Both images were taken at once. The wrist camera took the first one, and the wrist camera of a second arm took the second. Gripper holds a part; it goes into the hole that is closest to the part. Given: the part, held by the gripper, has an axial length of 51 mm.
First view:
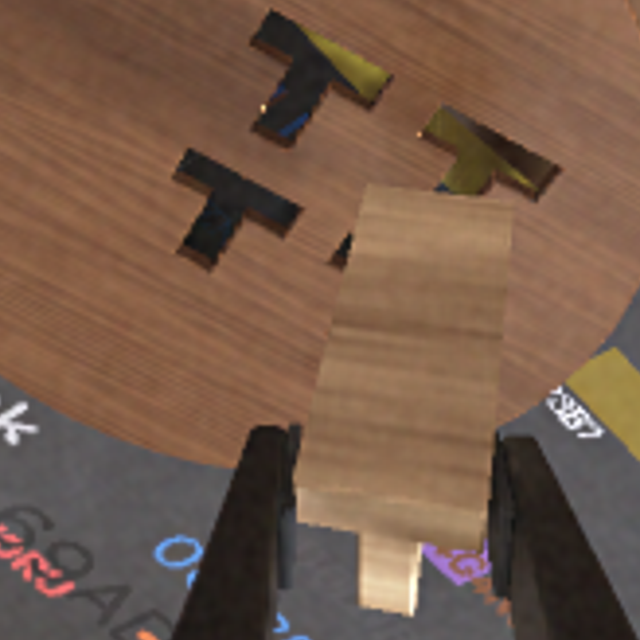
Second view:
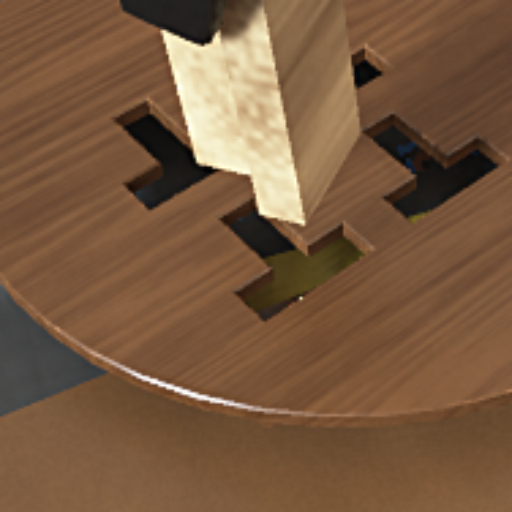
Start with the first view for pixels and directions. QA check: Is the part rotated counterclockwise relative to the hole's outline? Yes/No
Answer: Yes

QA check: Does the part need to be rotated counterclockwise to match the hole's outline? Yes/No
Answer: No

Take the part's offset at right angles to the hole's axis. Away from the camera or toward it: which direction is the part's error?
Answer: Away from the camera.

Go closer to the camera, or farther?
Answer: Closer.

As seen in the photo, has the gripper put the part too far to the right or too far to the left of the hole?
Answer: It has put it too far to the left.

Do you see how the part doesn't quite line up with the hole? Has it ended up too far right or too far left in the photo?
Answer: It's ended up too far left.

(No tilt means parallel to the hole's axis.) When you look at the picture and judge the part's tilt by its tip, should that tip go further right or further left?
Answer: The tip should go further left.

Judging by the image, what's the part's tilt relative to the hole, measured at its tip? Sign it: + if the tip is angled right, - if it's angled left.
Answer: 2°

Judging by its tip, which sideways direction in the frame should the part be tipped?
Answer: Left

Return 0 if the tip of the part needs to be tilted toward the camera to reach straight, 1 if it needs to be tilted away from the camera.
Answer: 1

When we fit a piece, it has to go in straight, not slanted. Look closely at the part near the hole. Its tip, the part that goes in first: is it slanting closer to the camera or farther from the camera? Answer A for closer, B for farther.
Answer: A

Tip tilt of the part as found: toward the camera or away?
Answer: As found, the tip is tilted 5° toward the camera.
